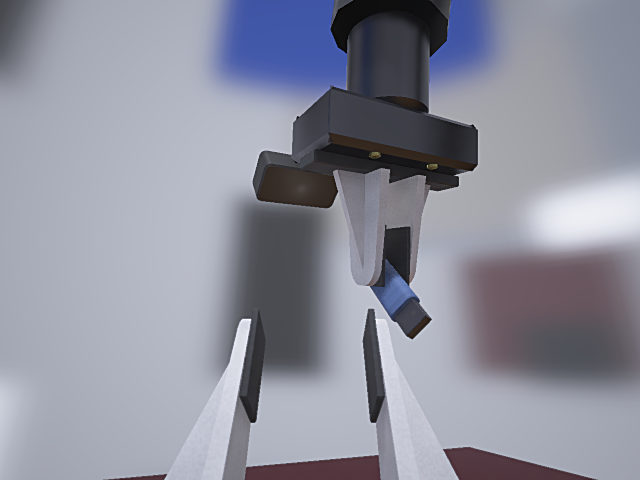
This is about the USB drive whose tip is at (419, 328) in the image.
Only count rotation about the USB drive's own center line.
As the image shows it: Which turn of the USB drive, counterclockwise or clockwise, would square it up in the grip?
counterclockwise

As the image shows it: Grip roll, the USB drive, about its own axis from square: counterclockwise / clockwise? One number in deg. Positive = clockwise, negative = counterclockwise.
26
